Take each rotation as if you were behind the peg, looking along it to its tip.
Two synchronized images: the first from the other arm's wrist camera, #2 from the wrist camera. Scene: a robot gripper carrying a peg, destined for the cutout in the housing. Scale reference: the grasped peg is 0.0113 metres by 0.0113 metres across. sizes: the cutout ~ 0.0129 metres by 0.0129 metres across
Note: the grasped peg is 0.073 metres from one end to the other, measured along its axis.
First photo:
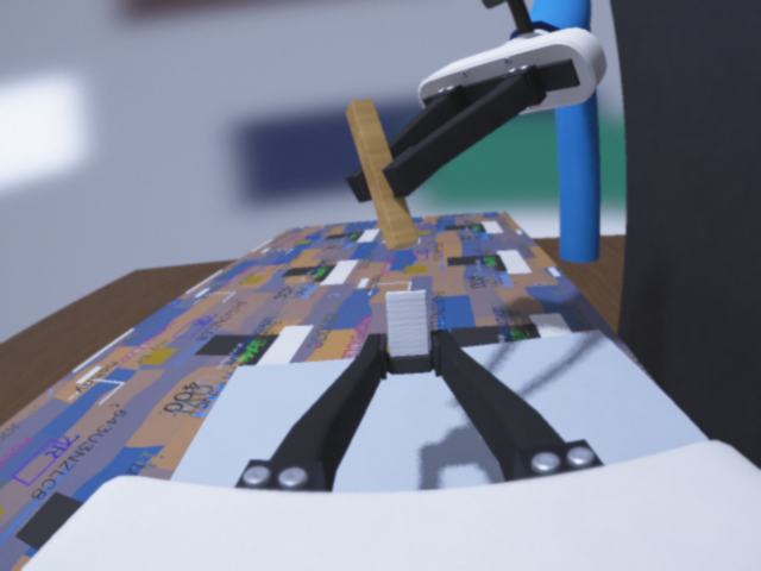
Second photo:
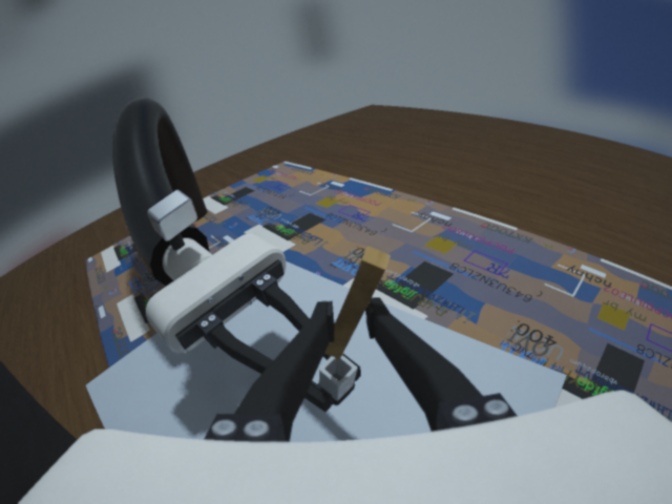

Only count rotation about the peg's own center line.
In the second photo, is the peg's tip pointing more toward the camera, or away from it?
away
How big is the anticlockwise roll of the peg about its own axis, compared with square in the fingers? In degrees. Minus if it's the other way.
-20
